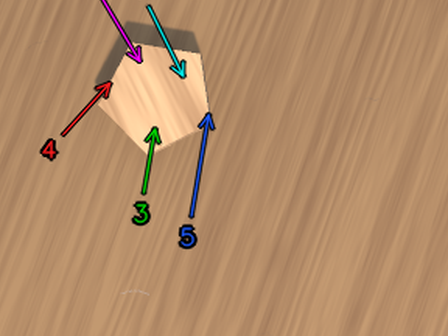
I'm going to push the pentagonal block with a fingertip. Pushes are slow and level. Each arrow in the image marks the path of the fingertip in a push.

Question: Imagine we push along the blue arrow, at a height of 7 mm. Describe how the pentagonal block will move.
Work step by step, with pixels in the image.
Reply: The push goes from (191, 216) to (208, 115).
In the image, it goes mostly up.
The center of mass is at (159, 96).
The push's line passes right of the center of mass.
Pushing up, right of the center of mass, turns it counterclockwise.
Answer: It slides, and turns counterclockwise by about 25° (seen from above).
